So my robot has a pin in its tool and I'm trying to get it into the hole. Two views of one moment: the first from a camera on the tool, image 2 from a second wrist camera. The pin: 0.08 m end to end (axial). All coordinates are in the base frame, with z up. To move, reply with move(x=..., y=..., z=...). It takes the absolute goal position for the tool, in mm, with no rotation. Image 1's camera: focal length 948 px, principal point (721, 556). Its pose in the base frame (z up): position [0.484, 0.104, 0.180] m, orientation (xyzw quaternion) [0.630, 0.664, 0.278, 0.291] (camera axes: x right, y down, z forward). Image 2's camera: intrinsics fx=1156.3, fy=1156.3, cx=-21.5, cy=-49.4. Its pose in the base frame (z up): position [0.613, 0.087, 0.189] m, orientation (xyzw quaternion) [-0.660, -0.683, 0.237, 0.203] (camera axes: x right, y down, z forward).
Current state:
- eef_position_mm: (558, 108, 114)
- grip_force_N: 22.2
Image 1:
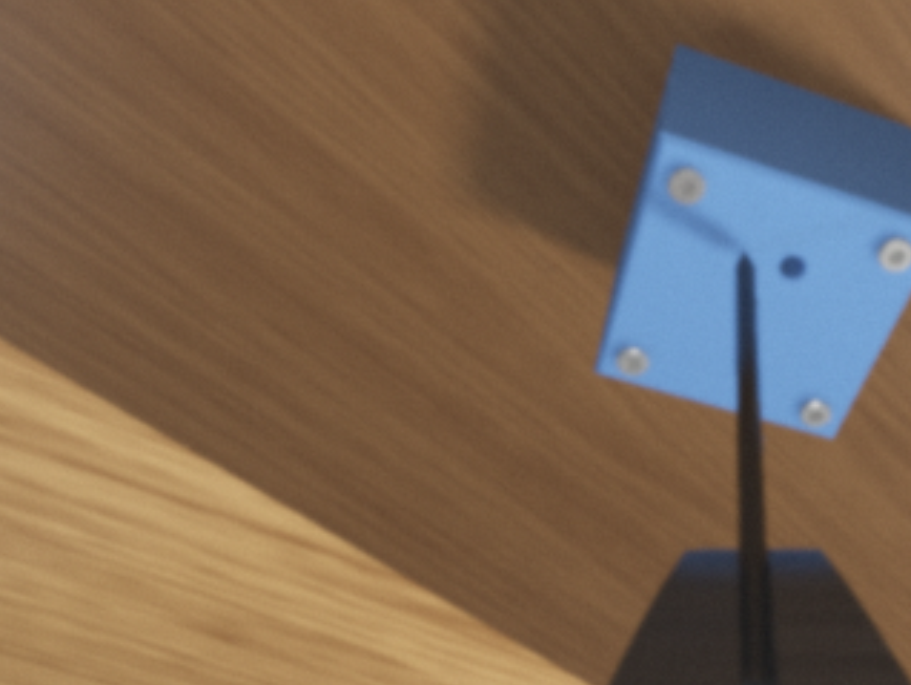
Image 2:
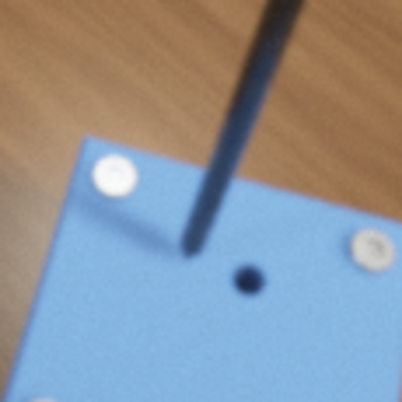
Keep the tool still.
move(x=558, y=108, z=114)

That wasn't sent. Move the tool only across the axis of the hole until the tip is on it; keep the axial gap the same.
move(x=560, y=115, z=114)
